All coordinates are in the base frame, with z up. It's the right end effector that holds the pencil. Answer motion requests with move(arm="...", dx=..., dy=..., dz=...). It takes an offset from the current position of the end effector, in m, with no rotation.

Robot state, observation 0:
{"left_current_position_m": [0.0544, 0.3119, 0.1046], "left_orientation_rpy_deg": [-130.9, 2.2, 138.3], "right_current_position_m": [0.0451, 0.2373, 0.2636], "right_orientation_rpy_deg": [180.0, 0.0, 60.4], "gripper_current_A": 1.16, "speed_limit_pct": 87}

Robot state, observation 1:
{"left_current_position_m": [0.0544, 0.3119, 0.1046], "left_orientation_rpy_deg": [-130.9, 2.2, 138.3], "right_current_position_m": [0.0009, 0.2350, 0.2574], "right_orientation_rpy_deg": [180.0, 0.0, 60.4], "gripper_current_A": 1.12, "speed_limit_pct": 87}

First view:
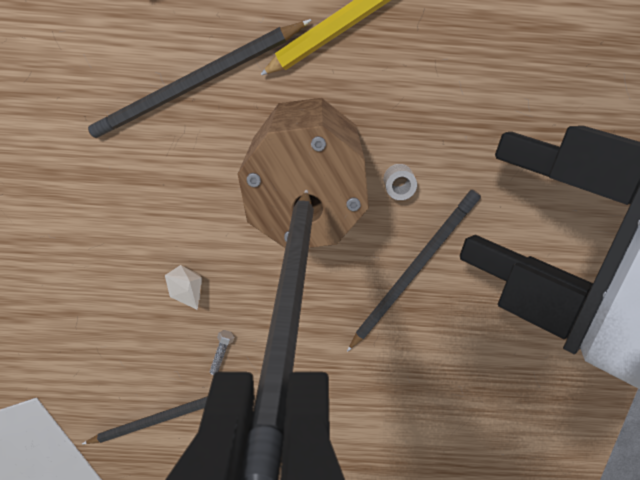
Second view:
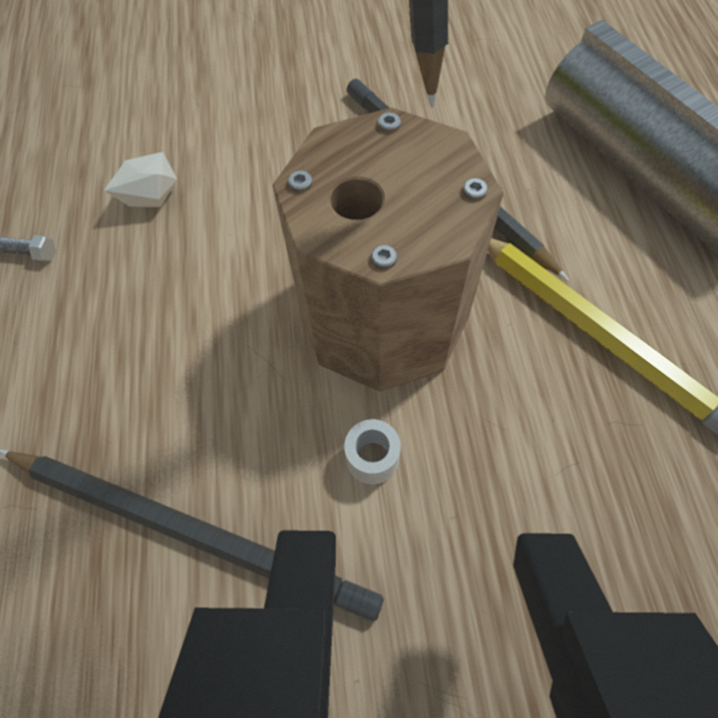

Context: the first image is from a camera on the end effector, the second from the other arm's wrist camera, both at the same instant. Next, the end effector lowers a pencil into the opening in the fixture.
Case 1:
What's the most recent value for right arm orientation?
[180.0, 0.0, 60.4]
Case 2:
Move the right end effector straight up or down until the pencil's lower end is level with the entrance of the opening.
move(arm="right", dx=0.0000, dy=0.0000, dz=-0.0258)
